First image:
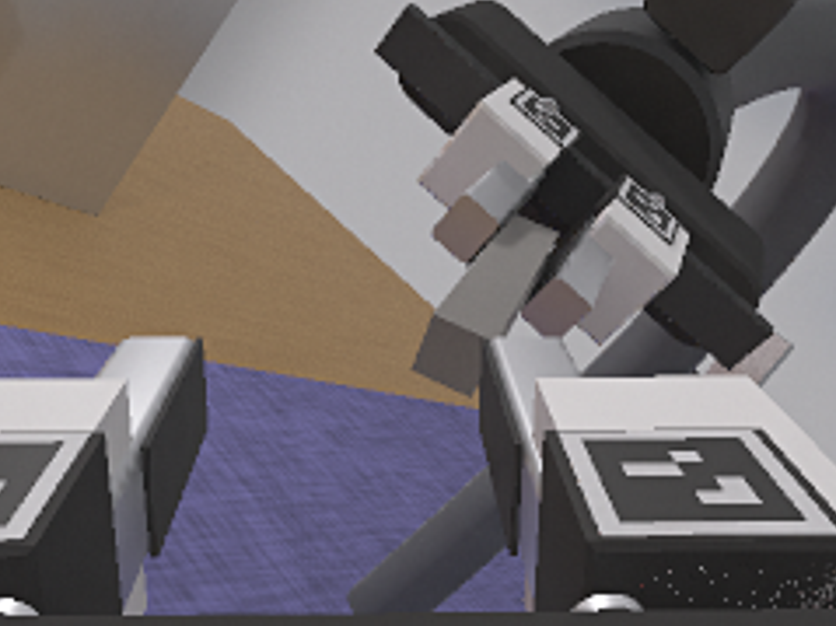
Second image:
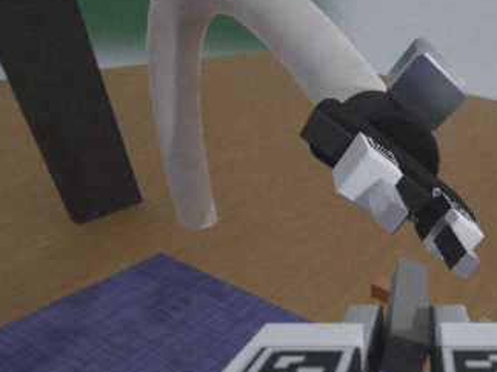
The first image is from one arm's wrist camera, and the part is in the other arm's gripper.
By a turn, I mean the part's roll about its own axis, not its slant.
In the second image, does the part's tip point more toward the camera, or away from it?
away

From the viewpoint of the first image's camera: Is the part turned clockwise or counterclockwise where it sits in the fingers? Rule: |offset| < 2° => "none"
counterclockwise
